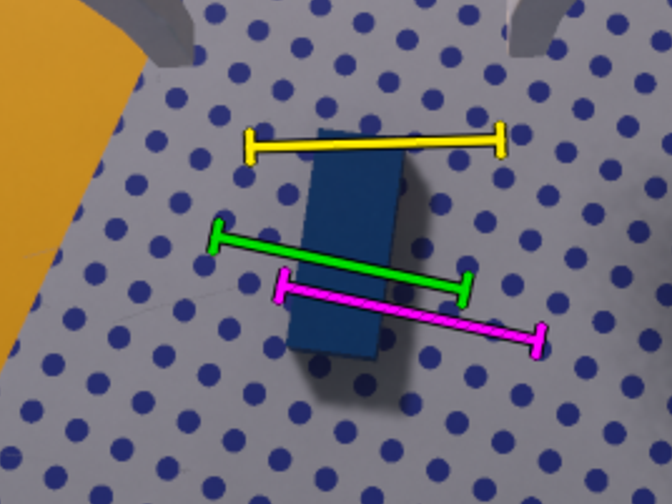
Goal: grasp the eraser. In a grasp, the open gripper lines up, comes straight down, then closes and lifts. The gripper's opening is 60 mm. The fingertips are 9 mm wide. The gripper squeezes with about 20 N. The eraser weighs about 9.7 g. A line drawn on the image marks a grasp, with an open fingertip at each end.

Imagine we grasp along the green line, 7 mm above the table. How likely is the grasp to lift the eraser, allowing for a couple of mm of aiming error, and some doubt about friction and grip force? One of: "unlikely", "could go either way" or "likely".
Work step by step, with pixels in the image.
Open fingertips: [215, 236] and [465, 290]
Way in: clear.
The fingers overlap it by 4 mm from their tips.
Width at the pads: 20 mm
Once gripped, the pads press on it head-on.
Weight: about 9.7 g
Center of mass: [347, 244], 5 mm horizontally from the middle of where it's gripped
The pads can hold that.
Answer: likely
